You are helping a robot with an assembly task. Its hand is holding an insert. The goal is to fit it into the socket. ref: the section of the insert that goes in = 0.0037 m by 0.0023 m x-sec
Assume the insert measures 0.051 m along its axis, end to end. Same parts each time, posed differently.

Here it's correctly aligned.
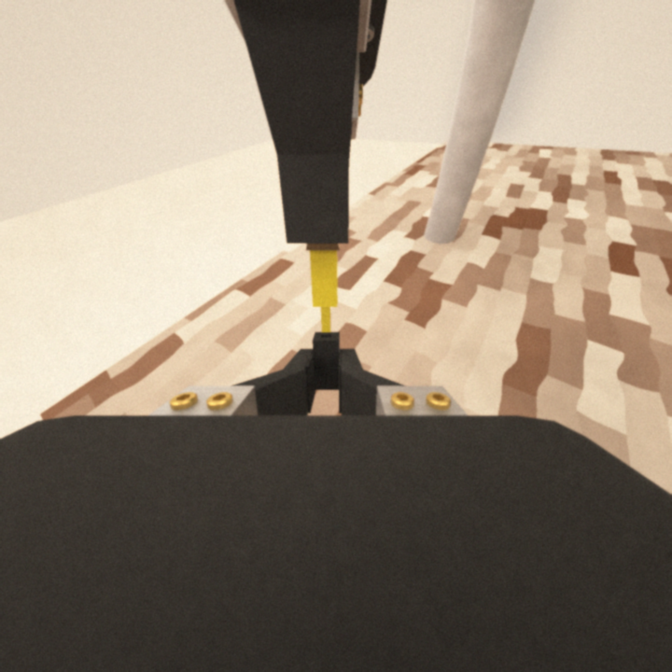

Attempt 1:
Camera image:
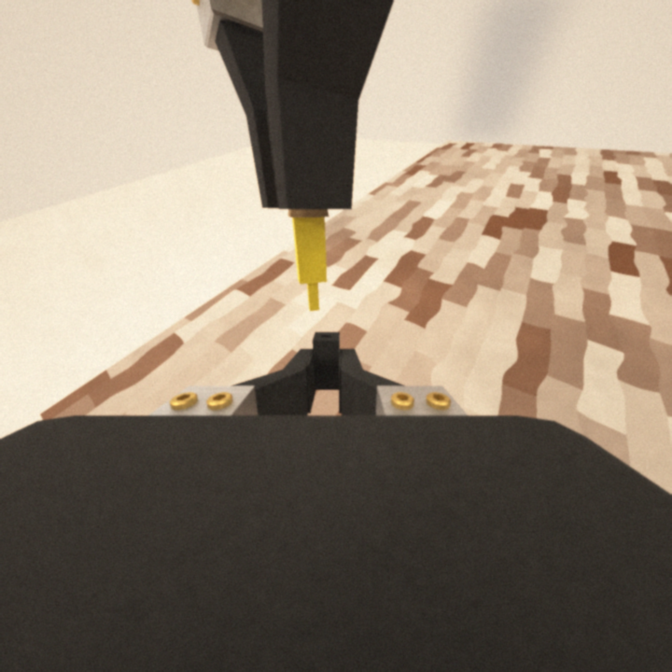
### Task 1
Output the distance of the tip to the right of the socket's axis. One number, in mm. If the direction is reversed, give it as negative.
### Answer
-4.4

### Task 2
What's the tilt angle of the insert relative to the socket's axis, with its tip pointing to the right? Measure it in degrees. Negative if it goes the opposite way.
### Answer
0

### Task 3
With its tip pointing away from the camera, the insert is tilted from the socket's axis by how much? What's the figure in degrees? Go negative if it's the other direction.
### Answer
+8

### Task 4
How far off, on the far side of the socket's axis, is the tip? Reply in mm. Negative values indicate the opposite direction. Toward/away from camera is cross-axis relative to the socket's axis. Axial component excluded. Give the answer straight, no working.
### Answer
-3.0

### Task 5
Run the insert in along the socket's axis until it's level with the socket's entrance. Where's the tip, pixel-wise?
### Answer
[315, 339]

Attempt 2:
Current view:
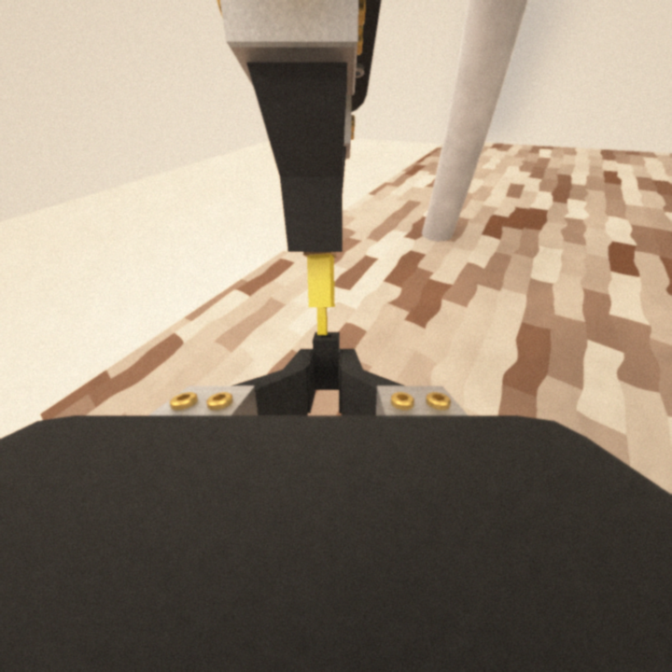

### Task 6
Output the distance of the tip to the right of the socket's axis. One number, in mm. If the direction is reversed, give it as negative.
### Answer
-1.6

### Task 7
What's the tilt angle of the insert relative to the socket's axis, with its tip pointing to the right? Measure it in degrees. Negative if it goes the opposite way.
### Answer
-1

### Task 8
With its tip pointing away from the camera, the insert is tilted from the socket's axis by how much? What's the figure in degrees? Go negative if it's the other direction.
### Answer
-16

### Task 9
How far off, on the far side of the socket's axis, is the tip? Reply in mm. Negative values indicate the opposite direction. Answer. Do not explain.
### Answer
+0.3

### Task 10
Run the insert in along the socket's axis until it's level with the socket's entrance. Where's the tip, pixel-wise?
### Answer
[322, 335]

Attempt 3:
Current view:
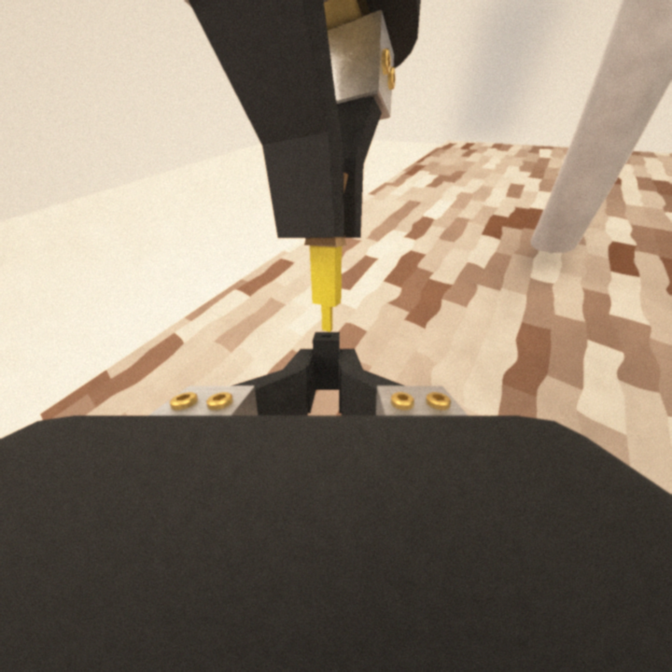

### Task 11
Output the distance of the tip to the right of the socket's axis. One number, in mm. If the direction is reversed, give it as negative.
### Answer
+0.4

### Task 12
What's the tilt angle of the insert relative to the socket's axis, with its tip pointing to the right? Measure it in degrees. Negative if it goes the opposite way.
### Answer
-1

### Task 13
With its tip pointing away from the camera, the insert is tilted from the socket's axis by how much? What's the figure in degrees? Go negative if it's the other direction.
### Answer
+4

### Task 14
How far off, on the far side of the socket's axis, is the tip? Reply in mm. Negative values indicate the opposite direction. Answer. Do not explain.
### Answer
-3.1

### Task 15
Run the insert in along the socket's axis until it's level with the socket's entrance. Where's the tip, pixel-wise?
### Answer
[327, 338]

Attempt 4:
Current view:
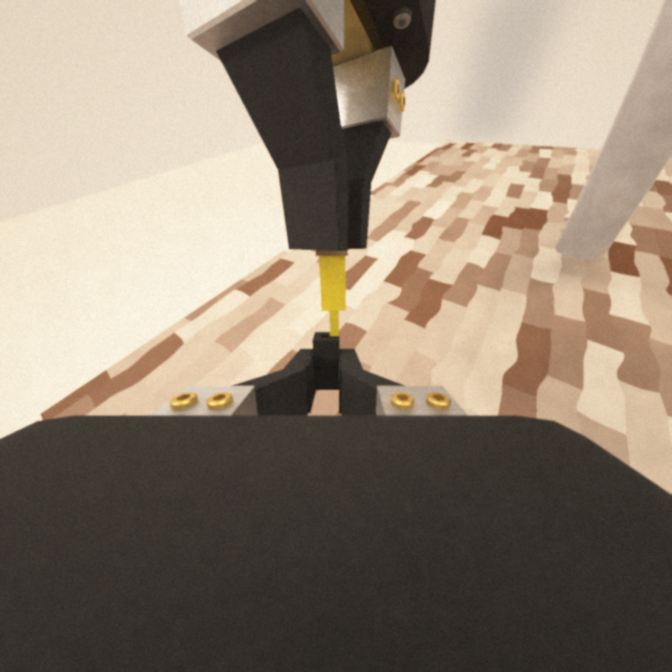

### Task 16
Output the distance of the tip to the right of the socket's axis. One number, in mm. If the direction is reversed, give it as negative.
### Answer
+3.4

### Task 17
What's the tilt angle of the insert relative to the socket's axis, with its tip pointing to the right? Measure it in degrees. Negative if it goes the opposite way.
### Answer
+1

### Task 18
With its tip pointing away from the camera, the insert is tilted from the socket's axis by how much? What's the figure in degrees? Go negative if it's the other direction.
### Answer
-1

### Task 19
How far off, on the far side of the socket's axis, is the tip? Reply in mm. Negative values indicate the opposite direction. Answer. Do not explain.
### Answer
+0.1

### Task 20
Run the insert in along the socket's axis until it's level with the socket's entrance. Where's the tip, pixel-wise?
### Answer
[334, 335]

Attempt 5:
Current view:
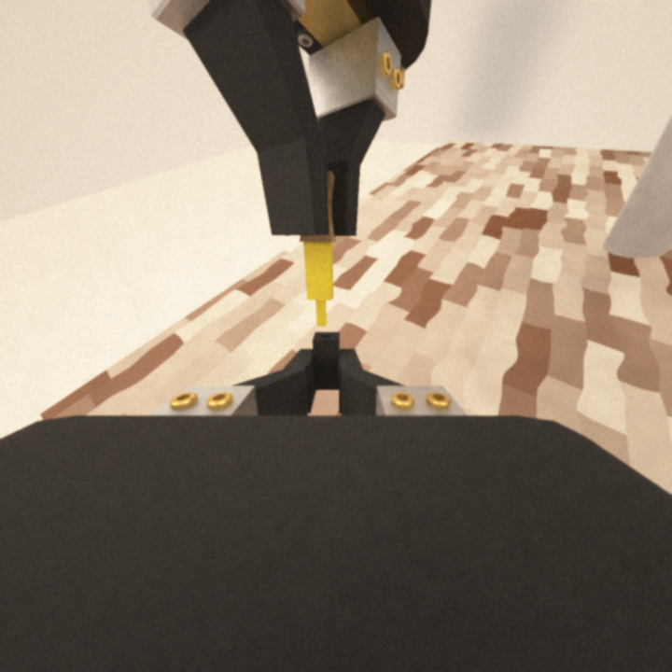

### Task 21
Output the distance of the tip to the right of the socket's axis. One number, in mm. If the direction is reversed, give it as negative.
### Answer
-1.8

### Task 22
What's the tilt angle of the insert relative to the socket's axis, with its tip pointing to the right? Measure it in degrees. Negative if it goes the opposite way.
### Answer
0

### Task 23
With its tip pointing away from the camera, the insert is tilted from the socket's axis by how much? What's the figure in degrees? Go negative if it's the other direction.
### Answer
0

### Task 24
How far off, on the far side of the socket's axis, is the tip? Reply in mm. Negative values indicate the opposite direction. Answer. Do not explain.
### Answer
+0.3

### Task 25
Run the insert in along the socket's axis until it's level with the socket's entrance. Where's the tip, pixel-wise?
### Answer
[322, 335]

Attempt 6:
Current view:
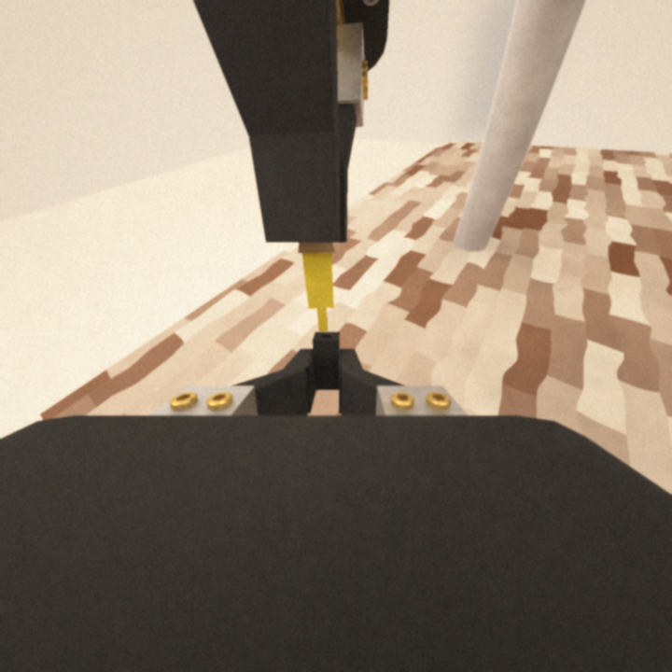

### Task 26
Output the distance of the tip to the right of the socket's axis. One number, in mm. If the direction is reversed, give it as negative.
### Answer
-1.2

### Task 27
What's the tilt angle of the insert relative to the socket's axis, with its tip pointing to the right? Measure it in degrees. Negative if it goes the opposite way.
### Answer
+2

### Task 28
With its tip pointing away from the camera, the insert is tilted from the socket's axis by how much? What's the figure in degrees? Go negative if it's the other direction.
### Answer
+12

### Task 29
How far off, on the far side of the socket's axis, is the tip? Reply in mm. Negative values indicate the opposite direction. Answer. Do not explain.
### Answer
-0.9

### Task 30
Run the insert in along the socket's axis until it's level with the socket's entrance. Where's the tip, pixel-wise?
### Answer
[323, 336]
